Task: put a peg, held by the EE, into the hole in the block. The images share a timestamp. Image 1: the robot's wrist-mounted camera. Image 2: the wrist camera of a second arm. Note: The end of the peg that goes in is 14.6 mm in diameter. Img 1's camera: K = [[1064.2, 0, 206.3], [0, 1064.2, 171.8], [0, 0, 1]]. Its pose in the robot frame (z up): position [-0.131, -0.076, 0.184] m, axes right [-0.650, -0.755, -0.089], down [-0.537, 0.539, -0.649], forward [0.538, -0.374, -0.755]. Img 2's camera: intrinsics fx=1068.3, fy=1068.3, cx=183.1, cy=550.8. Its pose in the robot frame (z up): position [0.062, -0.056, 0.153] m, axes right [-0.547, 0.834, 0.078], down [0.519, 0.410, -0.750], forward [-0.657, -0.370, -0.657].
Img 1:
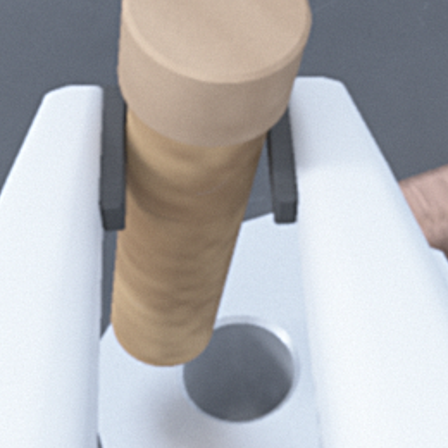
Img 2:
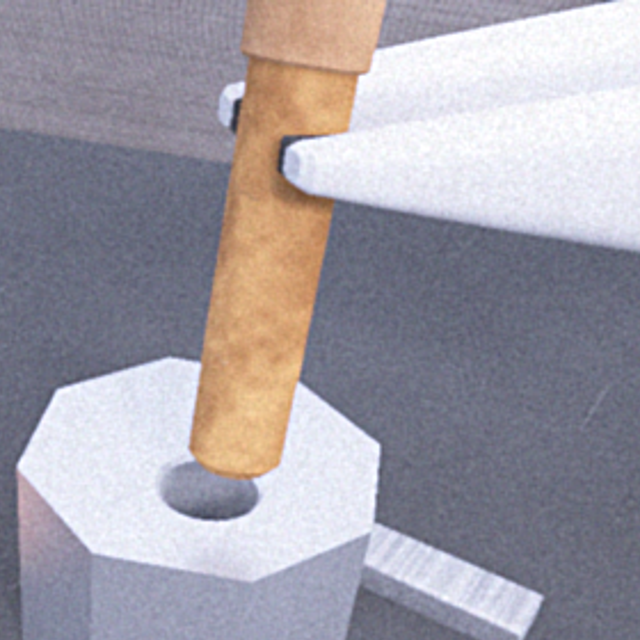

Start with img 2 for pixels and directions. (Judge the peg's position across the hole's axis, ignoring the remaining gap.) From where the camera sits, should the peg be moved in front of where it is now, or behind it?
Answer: behind
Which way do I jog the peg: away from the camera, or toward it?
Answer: away
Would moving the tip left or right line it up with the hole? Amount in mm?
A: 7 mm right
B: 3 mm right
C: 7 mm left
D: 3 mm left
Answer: D
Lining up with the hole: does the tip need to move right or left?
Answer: Left
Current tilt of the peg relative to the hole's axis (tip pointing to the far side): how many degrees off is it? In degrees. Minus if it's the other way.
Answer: -13
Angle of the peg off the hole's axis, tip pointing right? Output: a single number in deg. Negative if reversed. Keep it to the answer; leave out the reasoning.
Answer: -3
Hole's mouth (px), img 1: (238,367)
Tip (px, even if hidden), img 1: (161,325)
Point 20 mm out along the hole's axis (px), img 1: (228,292)
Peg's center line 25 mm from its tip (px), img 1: (177,238)
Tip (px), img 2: (232,465)
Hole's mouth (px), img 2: (209,486)
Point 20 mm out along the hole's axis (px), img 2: (221,385)
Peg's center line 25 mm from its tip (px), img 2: (261,306)
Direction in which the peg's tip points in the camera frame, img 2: [-0.14, 0.87, 0.47]
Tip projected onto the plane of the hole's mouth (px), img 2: (224,524)
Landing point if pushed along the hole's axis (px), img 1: (171,367)
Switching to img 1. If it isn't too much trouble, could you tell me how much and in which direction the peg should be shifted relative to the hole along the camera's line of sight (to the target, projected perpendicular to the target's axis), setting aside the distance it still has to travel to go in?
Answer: 2 mm toward the camera
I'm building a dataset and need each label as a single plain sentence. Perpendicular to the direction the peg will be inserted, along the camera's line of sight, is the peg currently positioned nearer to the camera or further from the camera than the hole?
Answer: It is positioned further from the camera.
